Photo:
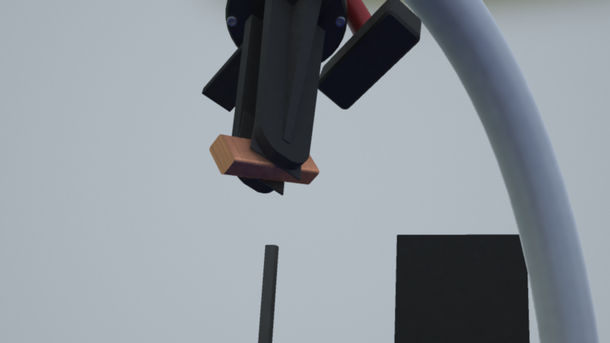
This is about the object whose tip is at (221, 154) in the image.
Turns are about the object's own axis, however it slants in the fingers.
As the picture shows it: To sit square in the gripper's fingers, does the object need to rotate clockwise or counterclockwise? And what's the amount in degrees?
7° clockwise
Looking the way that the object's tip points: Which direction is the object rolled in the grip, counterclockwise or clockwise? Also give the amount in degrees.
7° clockwise
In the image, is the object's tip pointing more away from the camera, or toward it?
Toward
